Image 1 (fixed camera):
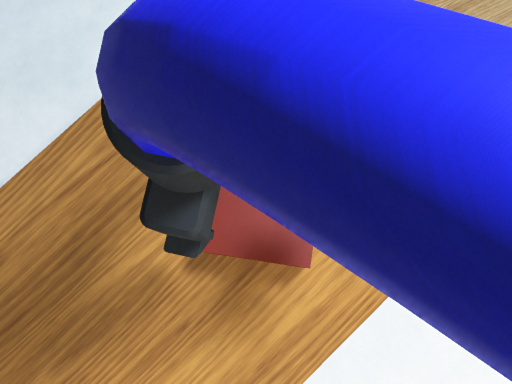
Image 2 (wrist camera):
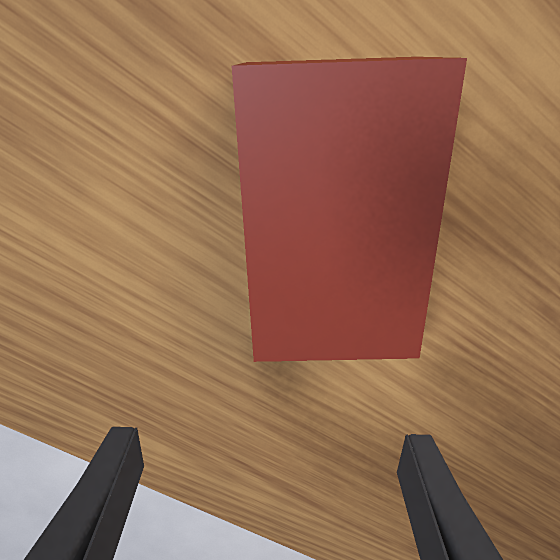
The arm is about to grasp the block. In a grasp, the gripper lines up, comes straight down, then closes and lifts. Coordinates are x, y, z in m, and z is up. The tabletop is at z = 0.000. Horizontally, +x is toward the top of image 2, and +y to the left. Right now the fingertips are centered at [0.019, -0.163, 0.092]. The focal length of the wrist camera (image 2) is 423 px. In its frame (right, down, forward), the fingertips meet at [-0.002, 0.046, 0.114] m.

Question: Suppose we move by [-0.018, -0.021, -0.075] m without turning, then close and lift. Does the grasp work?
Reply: No.

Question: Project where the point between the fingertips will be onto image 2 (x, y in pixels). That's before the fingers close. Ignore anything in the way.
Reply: [322, 339]

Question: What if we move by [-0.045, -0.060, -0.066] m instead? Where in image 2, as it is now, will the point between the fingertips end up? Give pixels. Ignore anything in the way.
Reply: [407, 399]

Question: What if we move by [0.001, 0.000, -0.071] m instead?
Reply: [275, 307]

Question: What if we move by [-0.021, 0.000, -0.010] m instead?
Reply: [272, 468]

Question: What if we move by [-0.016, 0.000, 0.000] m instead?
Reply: [270, 489]

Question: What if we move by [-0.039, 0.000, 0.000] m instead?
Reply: [272, 536]

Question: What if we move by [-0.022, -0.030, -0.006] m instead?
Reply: [369, 484]

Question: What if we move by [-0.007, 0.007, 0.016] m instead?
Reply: [240, 522]
